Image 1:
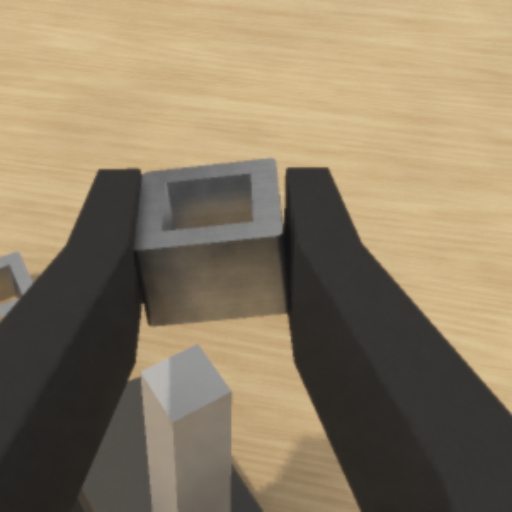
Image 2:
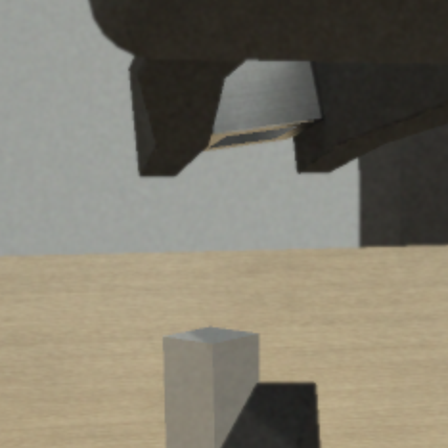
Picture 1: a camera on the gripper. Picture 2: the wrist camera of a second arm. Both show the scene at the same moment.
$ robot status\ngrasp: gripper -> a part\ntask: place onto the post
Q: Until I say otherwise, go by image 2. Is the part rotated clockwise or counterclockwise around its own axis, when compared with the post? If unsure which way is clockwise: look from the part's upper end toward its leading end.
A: clockwise
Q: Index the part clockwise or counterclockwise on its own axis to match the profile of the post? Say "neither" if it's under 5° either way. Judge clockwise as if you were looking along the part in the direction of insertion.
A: counterclockwise
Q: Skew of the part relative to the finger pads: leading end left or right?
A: right
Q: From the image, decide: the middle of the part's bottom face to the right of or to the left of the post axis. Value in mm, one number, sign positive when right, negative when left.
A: 7.9
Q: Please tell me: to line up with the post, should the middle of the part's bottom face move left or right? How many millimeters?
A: left, 7.9 mm
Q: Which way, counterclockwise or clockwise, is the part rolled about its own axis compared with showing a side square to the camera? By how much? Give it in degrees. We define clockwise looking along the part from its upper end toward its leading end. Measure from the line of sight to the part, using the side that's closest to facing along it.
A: counterclockwise, 18°
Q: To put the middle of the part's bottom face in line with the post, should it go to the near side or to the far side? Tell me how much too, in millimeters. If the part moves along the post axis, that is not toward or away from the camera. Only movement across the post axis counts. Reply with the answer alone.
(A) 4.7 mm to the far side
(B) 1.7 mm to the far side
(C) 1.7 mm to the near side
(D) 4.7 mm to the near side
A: A
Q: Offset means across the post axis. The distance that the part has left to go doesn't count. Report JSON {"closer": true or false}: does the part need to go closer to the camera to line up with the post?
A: {"closer": false}
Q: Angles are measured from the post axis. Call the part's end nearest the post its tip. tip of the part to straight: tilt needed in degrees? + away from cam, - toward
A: +10°
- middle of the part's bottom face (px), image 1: (219, 276)
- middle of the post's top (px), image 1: (185, 381)
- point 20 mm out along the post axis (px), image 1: (183, 311)
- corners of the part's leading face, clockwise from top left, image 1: (156, 243), (284, 230), (292, 314), (147, 328)
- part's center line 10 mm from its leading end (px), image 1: (211, 223)
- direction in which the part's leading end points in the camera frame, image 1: [0.13, 0.88, 0.45]
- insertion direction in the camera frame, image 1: [0.01, 0.78, 0.63]
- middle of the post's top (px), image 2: (211, 334)
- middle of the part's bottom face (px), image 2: (251, 137)
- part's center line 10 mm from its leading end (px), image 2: (240, 82)
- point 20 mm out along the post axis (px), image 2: (209, 227)
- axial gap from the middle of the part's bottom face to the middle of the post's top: 36.7 mm
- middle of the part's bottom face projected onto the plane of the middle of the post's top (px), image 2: (255, 338)
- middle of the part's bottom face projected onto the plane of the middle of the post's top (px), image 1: (220, 413)
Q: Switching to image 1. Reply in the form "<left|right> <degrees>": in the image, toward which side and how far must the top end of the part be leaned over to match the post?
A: right 7
